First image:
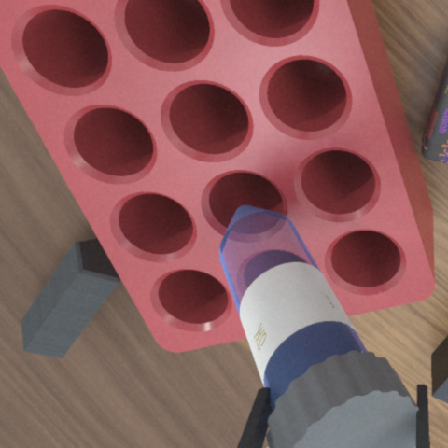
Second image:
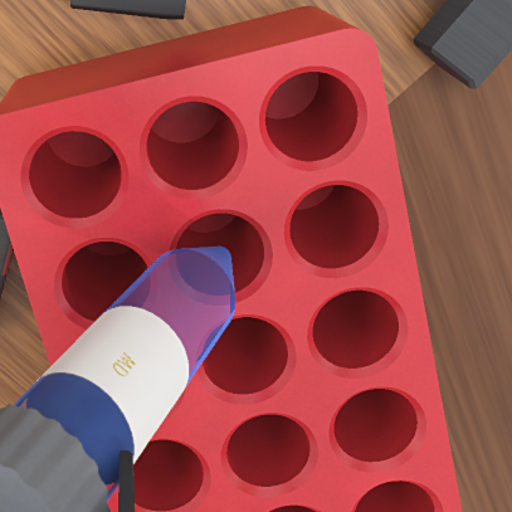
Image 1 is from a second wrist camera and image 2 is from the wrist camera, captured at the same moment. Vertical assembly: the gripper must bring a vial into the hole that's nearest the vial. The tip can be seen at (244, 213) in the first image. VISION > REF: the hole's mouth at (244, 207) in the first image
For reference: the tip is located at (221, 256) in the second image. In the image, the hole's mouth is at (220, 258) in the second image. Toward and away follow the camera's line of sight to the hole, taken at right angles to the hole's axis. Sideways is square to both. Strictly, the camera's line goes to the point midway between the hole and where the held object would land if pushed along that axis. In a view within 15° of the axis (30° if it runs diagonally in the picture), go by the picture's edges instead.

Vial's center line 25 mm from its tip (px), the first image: (262, 251)

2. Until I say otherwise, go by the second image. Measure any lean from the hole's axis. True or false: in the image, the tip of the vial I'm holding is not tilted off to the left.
True

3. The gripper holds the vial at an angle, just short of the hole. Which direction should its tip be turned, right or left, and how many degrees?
Left, 27 degrees
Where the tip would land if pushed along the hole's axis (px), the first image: (245, 210)
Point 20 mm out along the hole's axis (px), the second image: (230, 293)
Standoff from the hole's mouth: 1.5 mm

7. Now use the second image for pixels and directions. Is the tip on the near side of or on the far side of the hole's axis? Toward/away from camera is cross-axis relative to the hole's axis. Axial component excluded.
Near side

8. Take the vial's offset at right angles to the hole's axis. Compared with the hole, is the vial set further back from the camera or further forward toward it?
Further forward
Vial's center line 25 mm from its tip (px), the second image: (185, 299)
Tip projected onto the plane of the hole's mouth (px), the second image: (220, 253)

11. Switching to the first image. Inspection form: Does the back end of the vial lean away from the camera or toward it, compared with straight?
The back end leans 15° toward the camera.

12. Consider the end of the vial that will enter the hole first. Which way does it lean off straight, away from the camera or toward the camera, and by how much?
Away from the camera, 15°

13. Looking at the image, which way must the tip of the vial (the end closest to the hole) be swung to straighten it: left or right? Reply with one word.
right
